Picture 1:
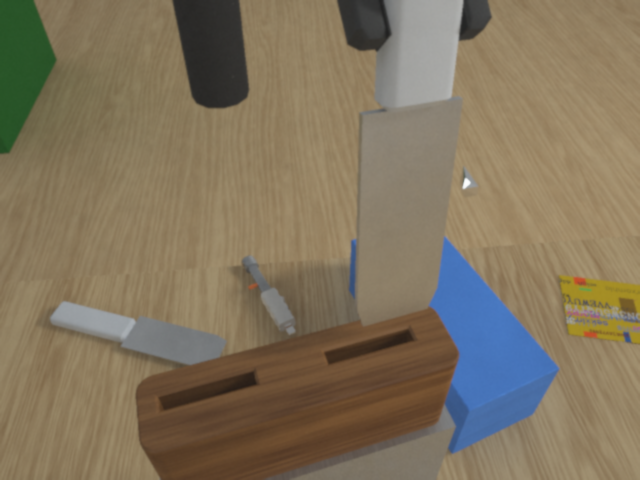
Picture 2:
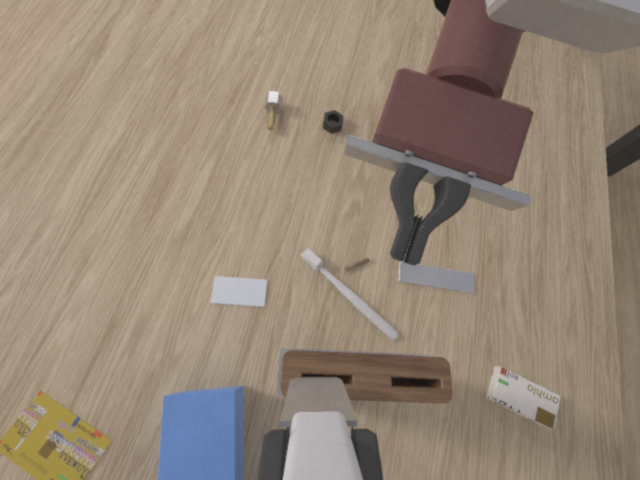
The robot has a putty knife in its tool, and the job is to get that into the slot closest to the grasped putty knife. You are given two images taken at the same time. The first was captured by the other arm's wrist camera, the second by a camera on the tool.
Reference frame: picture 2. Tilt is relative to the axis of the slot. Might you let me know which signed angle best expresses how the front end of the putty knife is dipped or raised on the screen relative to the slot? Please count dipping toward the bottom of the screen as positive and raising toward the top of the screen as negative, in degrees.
-10°
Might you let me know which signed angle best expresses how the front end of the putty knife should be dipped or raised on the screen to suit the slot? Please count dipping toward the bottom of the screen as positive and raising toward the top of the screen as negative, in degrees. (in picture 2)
+10°
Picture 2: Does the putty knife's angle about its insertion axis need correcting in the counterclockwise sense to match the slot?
No.
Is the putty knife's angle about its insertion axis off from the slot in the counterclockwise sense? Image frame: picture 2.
Yes.
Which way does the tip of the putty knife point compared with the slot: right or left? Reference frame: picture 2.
Right
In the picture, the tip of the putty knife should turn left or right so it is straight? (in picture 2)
left
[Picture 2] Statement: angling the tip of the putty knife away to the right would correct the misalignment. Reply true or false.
false
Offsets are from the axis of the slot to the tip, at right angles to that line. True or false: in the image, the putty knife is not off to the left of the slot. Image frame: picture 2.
False
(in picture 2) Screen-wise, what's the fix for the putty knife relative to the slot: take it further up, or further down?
Take it further down on the screen.
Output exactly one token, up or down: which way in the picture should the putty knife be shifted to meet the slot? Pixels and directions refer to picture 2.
down
